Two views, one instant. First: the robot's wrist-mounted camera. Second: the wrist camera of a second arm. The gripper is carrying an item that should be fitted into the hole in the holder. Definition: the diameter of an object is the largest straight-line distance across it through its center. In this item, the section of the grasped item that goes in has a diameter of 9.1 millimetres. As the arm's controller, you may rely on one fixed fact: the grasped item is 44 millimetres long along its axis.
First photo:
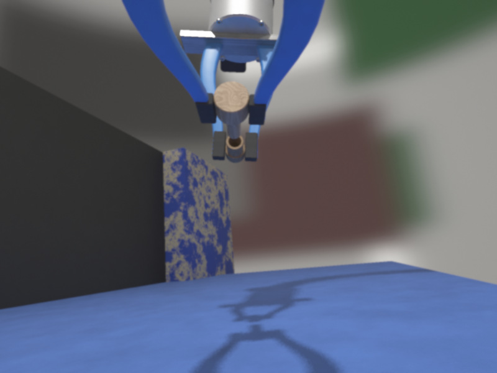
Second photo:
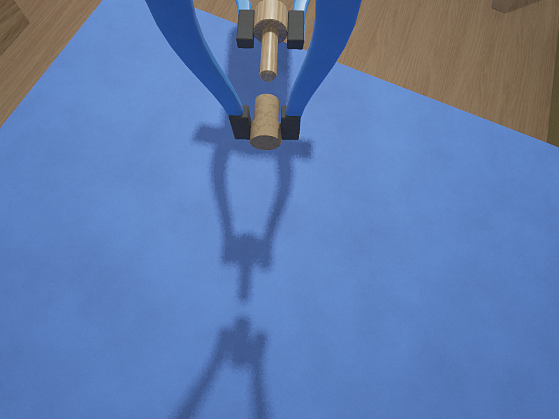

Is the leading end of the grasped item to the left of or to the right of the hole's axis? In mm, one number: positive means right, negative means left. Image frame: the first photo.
0
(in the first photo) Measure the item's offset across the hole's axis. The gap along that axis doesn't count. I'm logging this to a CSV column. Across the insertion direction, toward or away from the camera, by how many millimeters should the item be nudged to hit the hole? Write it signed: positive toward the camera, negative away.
-1
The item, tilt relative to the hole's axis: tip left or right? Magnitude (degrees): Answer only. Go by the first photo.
0.8° right
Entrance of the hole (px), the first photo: (234, 141)
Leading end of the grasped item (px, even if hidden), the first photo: (234, 133)
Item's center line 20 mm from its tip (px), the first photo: (233, 118)
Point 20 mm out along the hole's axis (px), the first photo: (234, 128)
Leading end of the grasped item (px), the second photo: (267, 77)
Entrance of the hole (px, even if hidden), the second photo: (266, 101)
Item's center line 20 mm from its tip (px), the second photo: (269, 47)
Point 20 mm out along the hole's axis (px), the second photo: (268, 69)
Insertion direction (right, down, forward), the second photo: [-0.02, 0.96, -0.29]
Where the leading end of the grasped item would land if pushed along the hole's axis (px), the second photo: (267, 102)
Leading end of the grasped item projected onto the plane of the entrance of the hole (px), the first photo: (234, 142)
